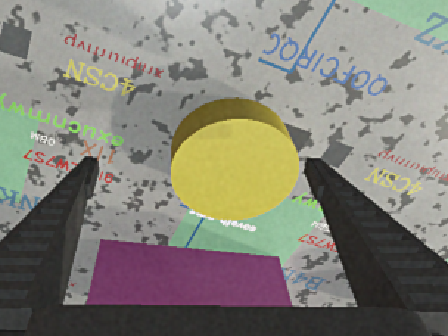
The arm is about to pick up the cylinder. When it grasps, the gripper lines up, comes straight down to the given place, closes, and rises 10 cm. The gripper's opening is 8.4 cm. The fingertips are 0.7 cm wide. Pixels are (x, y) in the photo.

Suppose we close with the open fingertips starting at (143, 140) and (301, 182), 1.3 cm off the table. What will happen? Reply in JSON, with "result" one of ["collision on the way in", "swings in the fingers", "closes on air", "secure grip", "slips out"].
{"result": "secure grip"}
